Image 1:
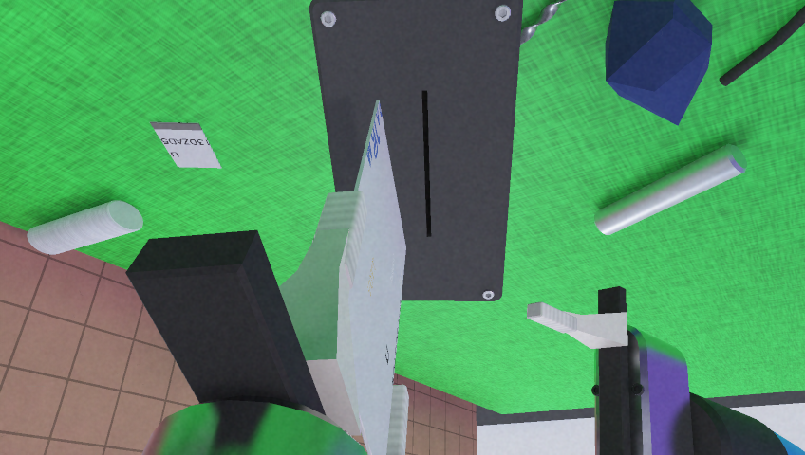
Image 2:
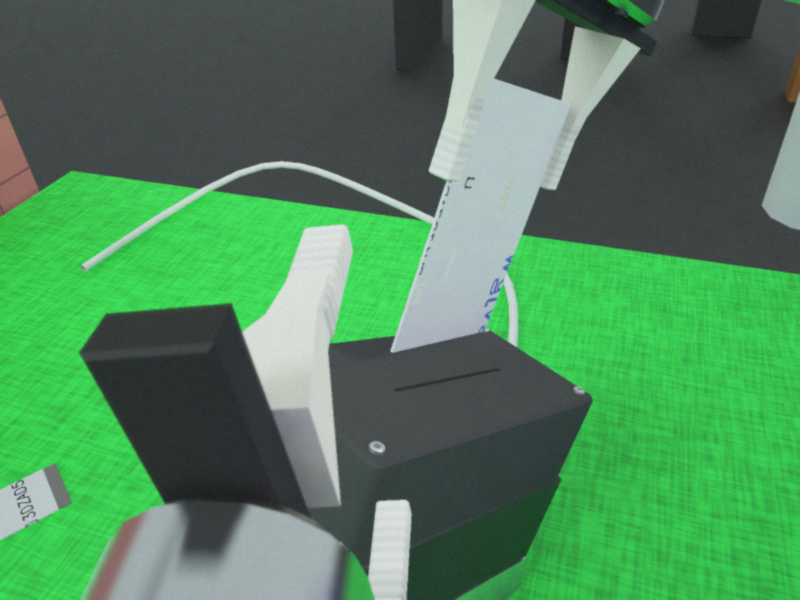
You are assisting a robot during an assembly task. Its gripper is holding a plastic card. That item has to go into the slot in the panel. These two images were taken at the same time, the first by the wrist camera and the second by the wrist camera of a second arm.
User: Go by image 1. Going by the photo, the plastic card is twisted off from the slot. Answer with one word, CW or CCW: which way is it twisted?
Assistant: CCW
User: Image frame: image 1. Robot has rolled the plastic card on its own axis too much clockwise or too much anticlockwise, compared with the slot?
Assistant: anticlockwise
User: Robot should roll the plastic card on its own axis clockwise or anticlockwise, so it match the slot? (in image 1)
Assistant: clockwise
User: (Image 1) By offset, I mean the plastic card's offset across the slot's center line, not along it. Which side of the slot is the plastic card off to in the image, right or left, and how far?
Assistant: Left, 10.6 mm
